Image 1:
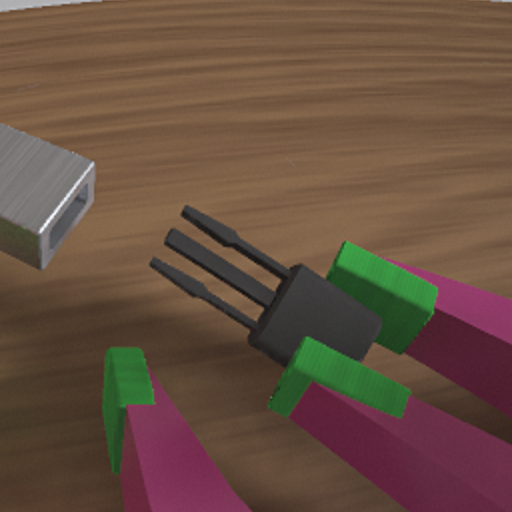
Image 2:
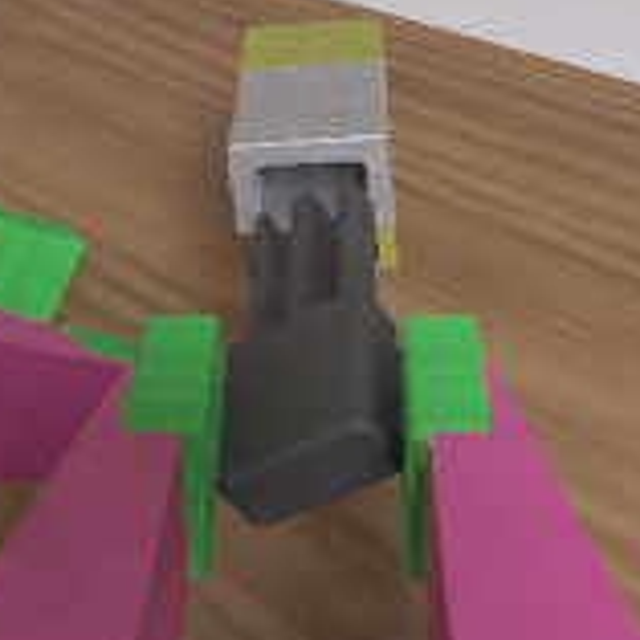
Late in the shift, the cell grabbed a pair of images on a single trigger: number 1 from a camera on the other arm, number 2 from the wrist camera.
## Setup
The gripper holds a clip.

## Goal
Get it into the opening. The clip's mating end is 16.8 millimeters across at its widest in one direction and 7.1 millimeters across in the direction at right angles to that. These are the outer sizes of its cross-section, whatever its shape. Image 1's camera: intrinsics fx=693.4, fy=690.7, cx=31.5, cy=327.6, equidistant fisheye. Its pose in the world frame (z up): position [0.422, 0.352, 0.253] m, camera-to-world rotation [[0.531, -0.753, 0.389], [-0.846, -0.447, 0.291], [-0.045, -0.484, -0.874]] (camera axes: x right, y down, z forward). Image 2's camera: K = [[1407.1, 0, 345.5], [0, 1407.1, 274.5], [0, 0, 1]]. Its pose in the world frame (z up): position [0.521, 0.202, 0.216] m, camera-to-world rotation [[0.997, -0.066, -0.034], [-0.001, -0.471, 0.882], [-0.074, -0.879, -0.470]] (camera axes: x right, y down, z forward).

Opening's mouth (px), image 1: [69, 216]
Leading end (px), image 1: [167, 235]
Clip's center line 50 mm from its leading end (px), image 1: [354, 357]
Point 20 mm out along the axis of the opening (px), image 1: [144, 252]
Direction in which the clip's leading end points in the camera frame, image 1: [-0.84, -0.54, 0.12]
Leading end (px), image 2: [314, 210]
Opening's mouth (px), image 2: [311, 187]
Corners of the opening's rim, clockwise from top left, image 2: [251, 167], [366, 159], [370, 207], [257, 214]
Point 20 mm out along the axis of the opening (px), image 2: [308, 244]
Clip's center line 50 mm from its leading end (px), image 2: [309, 475]
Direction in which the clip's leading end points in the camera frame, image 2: [-0.01, -0.63, 0.78]
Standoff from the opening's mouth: 24 mm
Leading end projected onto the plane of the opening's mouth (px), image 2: [317, 143]
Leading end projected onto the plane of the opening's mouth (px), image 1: [72, 192]

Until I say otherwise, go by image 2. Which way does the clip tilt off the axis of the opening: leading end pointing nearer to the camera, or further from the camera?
Nearer

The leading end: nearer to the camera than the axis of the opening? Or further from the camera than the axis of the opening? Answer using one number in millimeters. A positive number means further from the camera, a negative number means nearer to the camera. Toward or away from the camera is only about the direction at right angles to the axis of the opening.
-7

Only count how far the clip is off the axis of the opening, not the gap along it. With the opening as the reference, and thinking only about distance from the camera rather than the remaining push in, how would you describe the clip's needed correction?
Further from the camera

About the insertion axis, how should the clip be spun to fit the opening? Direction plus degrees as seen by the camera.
CW 27°

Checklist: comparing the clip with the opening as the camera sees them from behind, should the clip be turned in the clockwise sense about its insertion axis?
Yes

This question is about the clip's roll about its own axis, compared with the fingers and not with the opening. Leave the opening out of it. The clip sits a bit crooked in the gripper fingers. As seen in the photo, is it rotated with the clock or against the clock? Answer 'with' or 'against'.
against

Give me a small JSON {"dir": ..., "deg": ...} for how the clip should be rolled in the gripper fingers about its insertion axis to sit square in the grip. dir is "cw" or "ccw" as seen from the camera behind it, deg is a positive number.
{"dir": "cw", "deg": 31}

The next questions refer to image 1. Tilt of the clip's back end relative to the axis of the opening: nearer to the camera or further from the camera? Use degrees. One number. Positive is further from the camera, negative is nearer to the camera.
+9

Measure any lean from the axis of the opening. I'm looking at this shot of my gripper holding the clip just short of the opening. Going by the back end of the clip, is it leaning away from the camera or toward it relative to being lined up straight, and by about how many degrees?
Away from the camera, 9°
